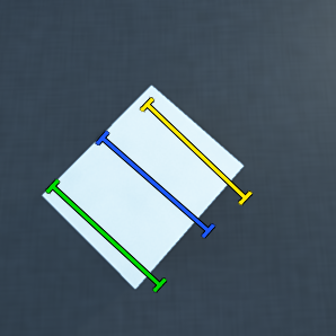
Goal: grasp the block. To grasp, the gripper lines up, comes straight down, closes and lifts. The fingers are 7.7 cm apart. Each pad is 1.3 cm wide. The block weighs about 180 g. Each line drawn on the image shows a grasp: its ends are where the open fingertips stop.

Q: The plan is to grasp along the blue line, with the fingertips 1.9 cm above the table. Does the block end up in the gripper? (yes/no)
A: yes
